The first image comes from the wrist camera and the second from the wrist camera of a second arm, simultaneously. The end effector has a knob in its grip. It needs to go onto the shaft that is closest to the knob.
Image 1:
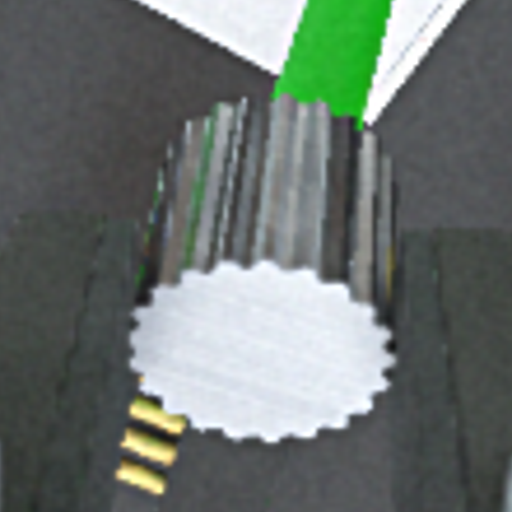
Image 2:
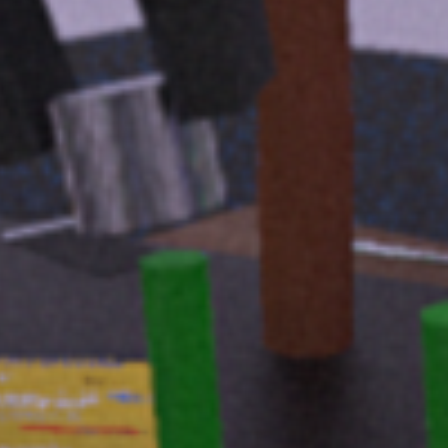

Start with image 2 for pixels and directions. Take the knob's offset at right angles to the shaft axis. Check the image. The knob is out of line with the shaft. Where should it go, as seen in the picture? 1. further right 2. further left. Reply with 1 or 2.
1
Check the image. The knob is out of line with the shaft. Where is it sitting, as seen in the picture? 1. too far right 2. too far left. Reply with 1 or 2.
2
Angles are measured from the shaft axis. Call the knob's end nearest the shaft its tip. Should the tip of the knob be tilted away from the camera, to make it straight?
Yes
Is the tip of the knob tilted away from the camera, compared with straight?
No
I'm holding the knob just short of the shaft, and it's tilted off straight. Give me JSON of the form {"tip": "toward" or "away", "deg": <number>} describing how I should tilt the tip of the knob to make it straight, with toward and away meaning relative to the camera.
{"tip": "away", "deg": 4.0}
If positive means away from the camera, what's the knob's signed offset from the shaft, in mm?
-4.9 mm
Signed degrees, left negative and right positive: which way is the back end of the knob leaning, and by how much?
-7.1°
